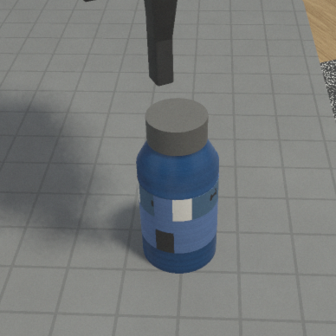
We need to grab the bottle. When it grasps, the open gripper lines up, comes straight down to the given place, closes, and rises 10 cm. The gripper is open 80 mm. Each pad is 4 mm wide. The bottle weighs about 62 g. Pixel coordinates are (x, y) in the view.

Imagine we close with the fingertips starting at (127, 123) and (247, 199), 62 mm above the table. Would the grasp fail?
No.
